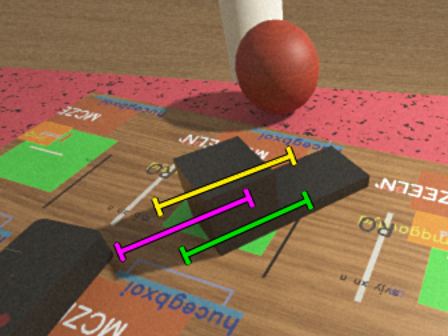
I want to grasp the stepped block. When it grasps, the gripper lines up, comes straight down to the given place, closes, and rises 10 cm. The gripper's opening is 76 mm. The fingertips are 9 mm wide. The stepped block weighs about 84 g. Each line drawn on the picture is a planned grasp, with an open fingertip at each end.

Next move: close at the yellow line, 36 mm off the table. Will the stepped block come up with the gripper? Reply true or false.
true
